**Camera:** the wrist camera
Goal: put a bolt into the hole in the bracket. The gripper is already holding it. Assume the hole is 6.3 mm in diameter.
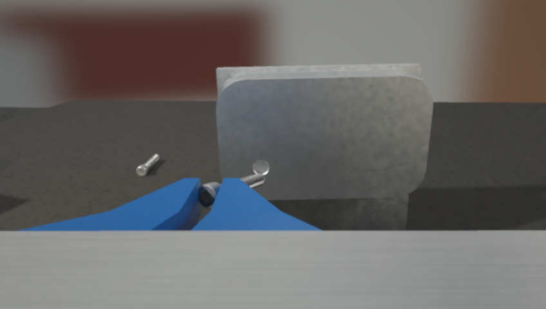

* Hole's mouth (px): (261, 167)
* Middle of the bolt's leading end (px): (259, 179)
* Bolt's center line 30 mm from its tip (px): (211, 194)
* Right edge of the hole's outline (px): (268, 168)
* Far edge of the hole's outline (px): (260, 174)
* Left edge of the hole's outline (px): (253, 166)
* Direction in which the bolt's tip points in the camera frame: [0.49, -0.11, 0.86]
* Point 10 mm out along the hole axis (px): (260, 176)
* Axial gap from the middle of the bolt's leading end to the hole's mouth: 1.5 cm
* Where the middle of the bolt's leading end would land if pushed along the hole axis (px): (261, 165)
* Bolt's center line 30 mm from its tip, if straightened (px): (256, 215)
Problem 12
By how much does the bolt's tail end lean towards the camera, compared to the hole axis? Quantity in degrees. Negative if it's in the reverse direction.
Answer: 9
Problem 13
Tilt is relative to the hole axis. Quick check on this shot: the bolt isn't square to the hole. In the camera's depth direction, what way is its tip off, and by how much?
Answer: Away from the camera, 9°
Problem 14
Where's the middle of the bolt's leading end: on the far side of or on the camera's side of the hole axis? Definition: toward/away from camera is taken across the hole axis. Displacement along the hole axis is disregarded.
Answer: Camera's side
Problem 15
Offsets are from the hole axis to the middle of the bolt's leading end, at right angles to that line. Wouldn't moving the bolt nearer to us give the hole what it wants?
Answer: No
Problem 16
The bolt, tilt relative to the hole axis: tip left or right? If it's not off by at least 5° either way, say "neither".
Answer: Right
